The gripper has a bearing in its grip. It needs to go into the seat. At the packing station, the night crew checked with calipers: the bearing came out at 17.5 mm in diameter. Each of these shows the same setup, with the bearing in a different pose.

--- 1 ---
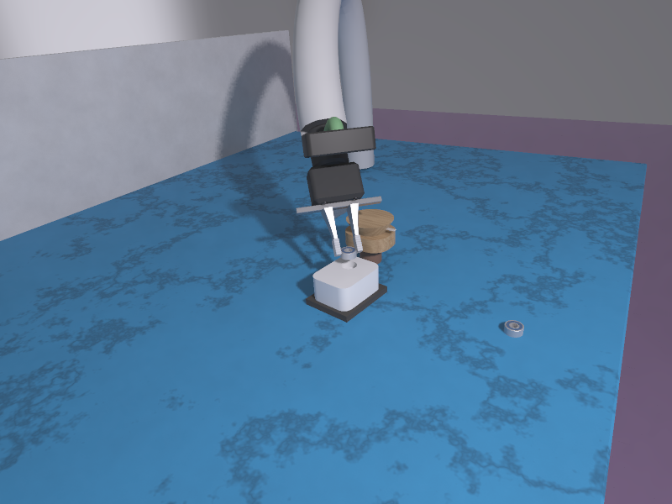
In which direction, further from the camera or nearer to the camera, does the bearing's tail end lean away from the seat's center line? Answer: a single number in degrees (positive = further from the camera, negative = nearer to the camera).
0.0
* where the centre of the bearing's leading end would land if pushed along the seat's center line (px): (349, 265)

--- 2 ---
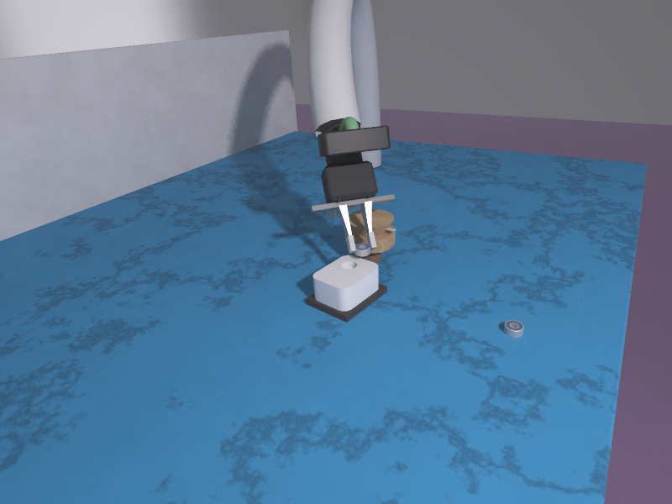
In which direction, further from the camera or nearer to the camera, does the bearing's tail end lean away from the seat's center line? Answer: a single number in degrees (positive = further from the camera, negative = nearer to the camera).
0.0
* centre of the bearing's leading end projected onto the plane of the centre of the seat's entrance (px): (362, 259)

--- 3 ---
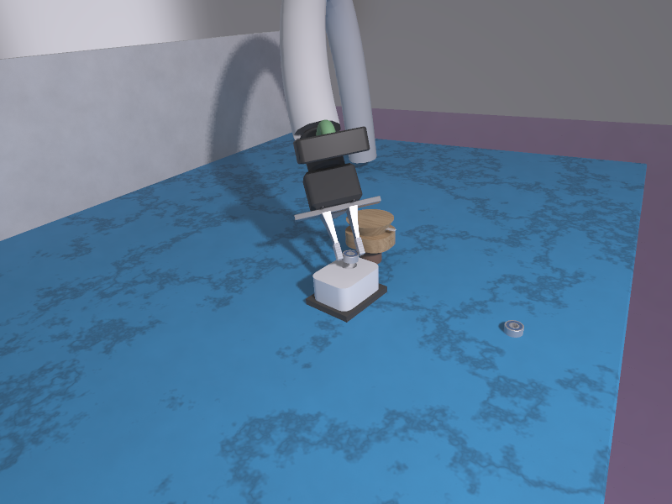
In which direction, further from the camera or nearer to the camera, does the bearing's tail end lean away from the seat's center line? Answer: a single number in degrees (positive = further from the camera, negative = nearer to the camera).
1.7
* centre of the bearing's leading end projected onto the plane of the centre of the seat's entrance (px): (350, 269)

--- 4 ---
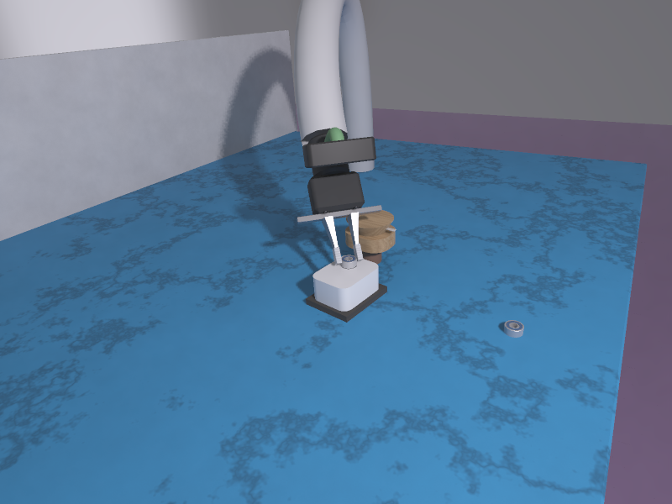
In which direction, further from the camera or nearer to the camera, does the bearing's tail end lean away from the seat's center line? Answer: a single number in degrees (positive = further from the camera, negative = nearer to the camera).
0.2
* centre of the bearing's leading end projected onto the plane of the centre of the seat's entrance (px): (348, 265)

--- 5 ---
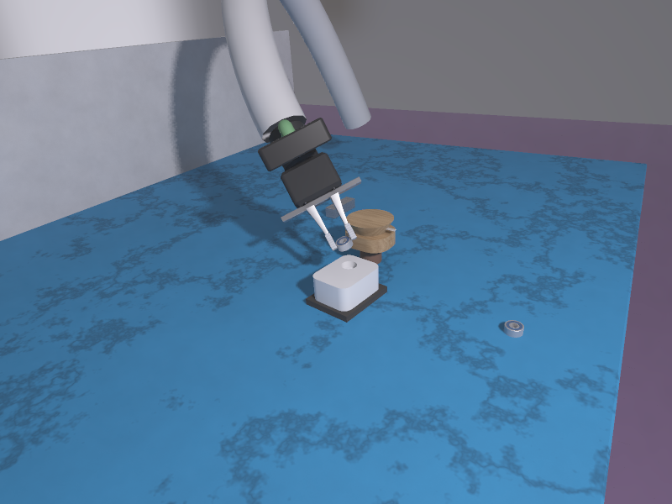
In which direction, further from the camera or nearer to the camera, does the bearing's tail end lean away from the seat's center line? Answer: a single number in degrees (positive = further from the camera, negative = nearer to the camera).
-7.8
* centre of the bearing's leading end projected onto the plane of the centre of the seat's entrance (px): (346, 263)

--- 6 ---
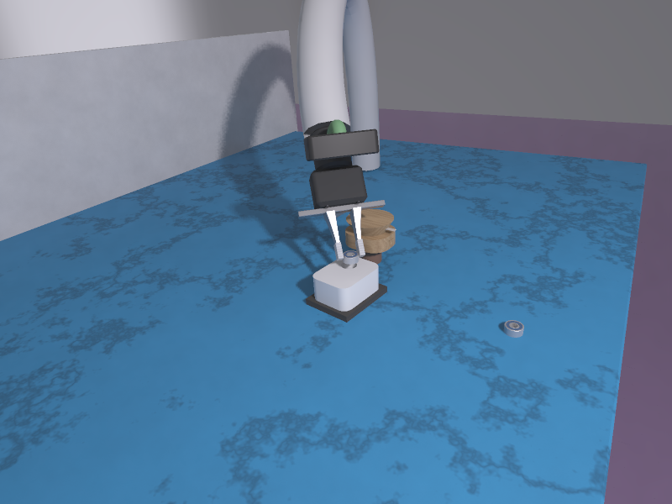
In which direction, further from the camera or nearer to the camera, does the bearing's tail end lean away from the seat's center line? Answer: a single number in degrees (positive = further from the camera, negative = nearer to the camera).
0.0
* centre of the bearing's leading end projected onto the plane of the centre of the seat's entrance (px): (351, 268)

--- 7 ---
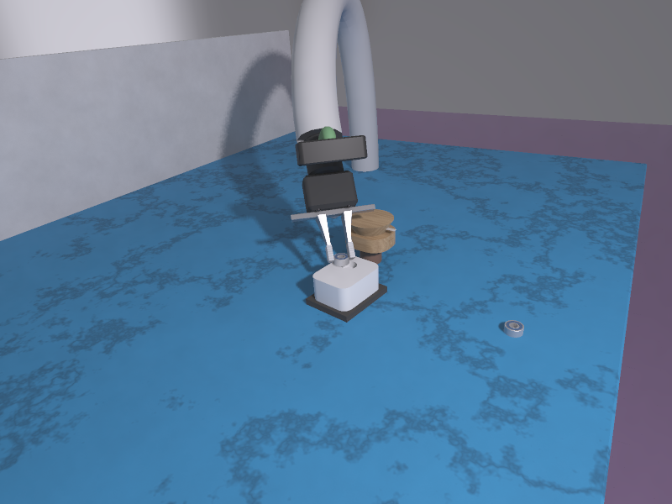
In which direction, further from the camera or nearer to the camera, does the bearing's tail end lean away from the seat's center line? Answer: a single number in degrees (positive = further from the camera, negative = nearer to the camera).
1.6
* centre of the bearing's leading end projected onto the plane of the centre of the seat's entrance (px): (341, 263)

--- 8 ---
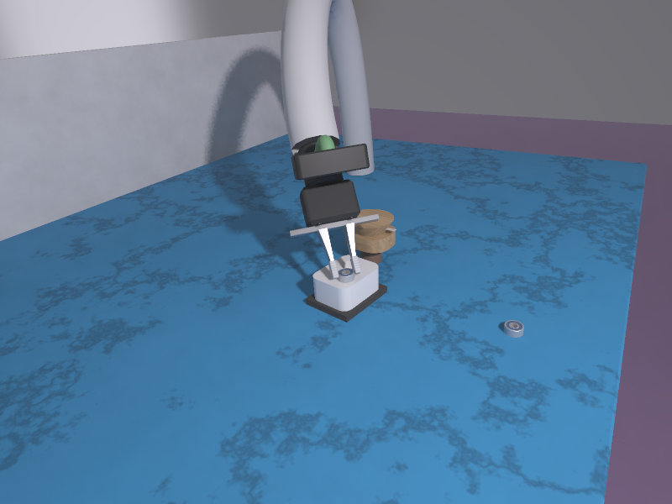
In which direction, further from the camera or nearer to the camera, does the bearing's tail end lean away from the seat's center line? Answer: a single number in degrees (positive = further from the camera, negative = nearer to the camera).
-0.6
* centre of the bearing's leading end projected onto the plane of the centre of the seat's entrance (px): (346, 278)
